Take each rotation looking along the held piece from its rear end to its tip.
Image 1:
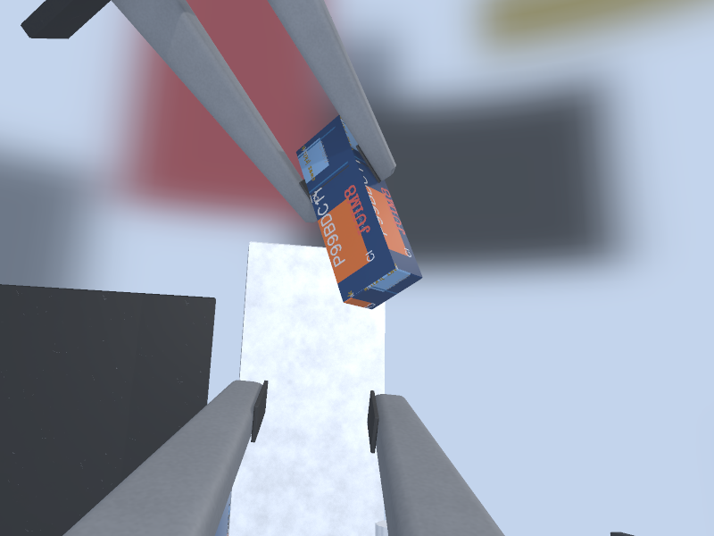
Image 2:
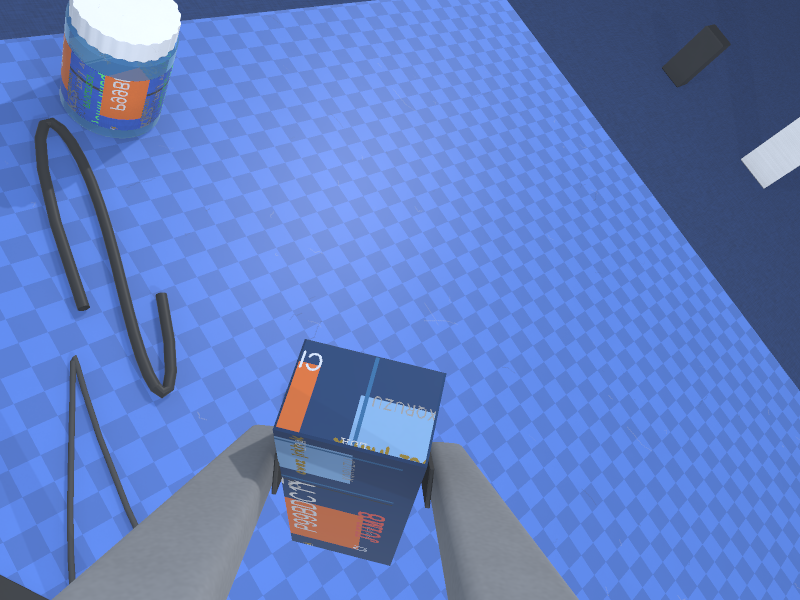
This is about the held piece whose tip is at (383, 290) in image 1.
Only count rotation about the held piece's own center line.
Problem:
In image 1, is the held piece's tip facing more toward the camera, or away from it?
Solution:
toward
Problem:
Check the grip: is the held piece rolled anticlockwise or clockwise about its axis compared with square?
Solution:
clockwise
